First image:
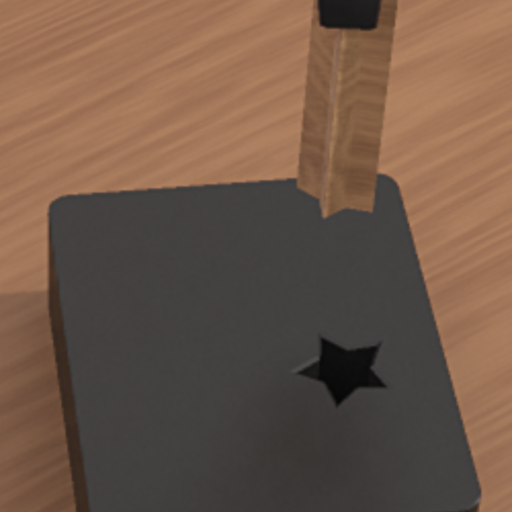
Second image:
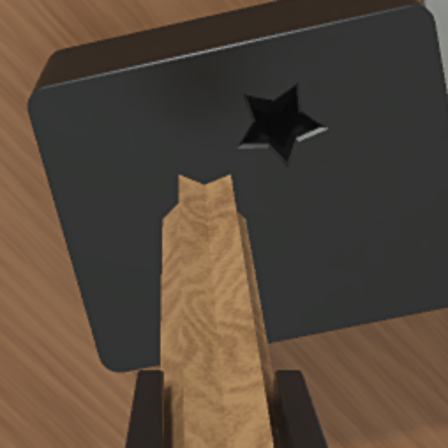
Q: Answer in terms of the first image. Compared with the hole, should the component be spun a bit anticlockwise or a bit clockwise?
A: anticlockwise
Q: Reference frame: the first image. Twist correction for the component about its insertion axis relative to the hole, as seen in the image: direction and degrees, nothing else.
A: counterclockwise 13.3°
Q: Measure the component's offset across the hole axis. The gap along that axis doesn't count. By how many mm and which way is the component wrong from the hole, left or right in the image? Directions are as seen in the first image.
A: 5.4 mm left
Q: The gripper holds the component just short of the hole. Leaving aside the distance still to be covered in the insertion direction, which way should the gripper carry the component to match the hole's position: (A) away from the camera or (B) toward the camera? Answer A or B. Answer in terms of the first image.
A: B
